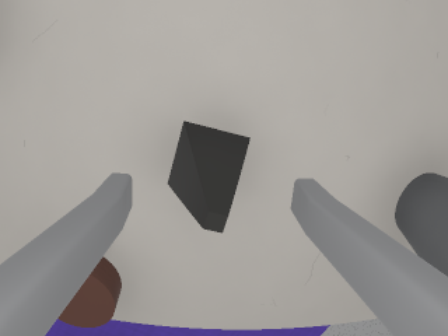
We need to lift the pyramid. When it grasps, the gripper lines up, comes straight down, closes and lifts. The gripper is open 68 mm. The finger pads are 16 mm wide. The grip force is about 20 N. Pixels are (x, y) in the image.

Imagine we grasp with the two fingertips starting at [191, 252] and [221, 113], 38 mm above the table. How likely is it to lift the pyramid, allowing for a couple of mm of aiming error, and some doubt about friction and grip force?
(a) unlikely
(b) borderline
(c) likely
c
